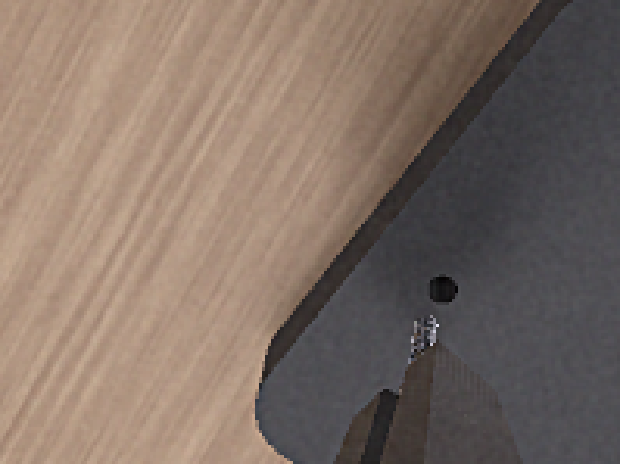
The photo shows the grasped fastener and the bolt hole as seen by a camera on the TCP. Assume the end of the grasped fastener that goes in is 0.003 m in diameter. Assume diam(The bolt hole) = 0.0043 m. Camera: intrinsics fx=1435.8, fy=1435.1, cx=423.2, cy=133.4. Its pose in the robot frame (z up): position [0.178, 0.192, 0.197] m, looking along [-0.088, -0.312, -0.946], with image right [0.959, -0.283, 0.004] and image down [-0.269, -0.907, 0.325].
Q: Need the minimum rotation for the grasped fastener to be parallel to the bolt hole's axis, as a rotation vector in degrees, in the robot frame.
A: [-3, 6, 0]
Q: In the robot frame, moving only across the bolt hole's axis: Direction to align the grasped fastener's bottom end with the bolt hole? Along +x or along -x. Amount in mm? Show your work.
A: Move right ≈ 2.3 mm, along [0.97, -0.26, 0.00]
Move farther from the camera ≈ -2.9 mm, along [-0.26, -0.97, 0.00]
x: 2.3 × 0.97 + -2.9 × -0.26 = 3.0 mm
=> 3.0 mm +x
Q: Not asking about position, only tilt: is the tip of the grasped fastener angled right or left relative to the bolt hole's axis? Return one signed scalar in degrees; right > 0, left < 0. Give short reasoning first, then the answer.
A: Tip at (426, 323)
10 mm back along its center line: (420, 363)
If it were straight, that would be at (427, 358)
The difference has a component of 6.5 px left
At about 7.64 px/mm, that's 6.5 / 7.64 = 0.9 mm
Its back end leans asin(0.9 / 10) = 5° that way, so its tip points right
=> +5
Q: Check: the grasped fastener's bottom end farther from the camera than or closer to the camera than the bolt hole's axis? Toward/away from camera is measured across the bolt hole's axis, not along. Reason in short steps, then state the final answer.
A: Tip at (426, 323), bolt hole at (442, 290)
Gap along the axis ≈ 4.5 mm
Pushed straight in, it lands at (426, 309)
Its miss has a component of 18.9 px farther from the camera
Scale that way ≈ 6.48 px/mm
Offset = 18.9 / 6.48 = 2.9 mm
=> Farther
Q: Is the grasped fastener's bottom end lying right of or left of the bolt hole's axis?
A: Left
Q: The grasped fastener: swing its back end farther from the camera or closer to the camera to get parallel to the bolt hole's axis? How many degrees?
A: 4° closer
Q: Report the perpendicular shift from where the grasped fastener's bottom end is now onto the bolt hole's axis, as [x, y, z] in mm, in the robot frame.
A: [2.9, 2.2, 0.0]
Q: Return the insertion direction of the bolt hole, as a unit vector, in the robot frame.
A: [0.00, 0.00, -1.00]
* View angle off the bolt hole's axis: 25°
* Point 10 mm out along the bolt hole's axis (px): (443, 322)
